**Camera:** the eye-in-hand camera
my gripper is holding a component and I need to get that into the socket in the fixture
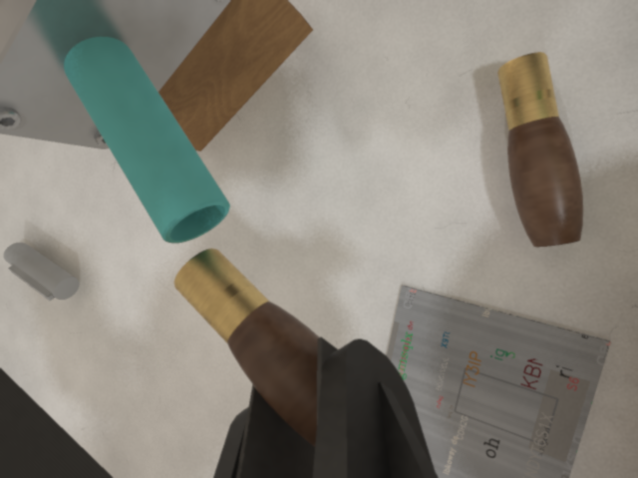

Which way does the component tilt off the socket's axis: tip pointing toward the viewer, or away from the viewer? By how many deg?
6 deg away

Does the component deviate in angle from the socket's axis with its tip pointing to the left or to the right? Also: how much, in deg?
12 deg left

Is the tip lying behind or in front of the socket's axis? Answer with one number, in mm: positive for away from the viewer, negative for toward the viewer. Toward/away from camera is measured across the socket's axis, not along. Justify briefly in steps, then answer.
Tip at [196, 267], socket at [198, 223]
Gap along the axis ≈ 5.8 mm
Pushed straight in, it lands at [182, 244]
Its miss has a component of 10.6 px away from the viewer
Scale that way ≈ 1.85 px/mm
Offset = 10.6 / 1.85 = 5.7 mm
Answer: 5.7

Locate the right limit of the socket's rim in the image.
[225, 209]

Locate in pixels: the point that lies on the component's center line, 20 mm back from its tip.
[265, 339]

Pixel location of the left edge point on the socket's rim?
[171, 238]

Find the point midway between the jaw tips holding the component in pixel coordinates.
[319, 382]

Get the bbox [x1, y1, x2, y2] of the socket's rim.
[170, 205, 225, 240]

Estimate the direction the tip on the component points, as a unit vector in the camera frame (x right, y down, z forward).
[-0.72, -0.65, 0.22]

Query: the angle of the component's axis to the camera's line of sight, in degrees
67

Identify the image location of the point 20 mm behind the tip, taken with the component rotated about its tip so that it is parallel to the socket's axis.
[248, 354]
